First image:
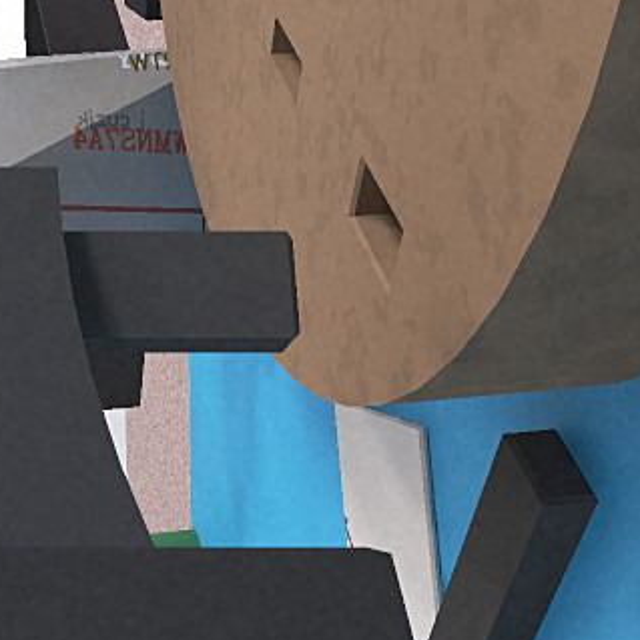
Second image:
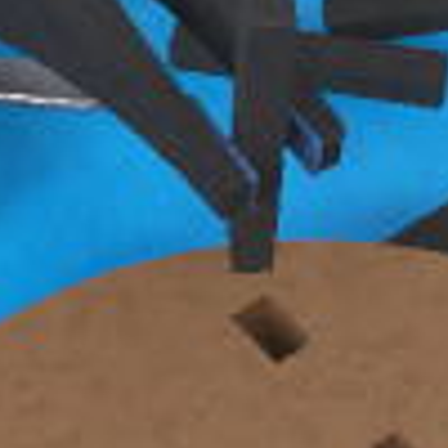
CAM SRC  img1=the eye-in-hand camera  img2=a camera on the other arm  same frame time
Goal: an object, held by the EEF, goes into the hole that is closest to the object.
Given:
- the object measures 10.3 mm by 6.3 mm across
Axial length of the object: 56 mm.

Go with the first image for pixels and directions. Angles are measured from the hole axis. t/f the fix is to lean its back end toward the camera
true
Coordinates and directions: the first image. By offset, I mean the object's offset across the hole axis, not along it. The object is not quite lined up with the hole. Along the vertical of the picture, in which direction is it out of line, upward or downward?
Downward
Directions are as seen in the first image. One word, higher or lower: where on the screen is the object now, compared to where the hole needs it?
lower
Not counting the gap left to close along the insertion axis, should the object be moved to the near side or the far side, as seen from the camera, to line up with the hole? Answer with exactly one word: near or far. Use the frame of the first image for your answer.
far
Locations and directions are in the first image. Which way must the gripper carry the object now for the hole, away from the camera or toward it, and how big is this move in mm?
Away from the camera, 4.9 mm.
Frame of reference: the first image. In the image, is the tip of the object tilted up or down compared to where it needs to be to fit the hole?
down
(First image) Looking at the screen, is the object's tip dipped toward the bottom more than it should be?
Yes
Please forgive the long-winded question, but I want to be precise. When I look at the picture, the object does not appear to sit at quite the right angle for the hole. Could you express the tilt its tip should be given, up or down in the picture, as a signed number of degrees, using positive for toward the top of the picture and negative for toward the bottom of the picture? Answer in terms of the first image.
+5°
